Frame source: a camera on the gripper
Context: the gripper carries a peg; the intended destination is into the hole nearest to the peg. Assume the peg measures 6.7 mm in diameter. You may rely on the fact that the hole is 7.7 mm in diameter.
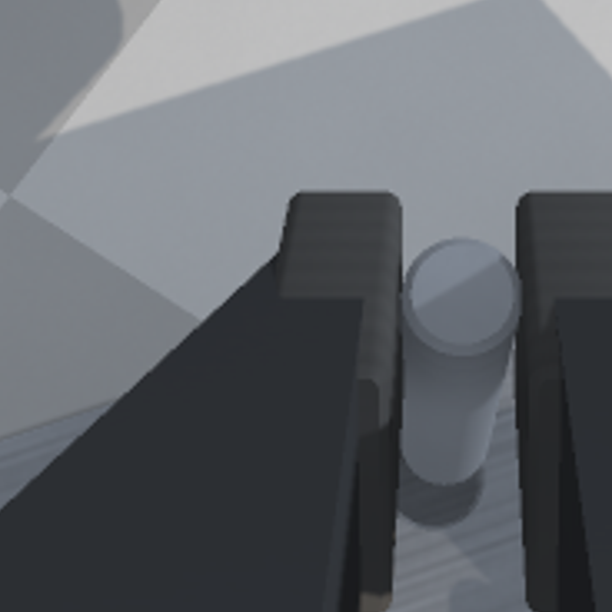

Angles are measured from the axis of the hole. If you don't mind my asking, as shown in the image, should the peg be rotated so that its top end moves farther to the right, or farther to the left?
Its top end should move 2° farther to the left.

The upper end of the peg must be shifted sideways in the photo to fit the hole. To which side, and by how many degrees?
Left, 2°

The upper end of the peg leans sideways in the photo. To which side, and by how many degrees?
Right, 2°

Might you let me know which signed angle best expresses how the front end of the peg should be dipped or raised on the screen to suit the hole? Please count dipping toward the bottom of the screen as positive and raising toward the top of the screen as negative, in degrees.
+2°

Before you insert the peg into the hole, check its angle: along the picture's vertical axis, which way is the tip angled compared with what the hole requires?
Up

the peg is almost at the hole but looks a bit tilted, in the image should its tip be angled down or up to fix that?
its tip should be angled down.

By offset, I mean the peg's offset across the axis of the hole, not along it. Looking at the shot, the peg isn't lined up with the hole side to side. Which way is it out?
Right

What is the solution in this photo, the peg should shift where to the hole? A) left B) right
A
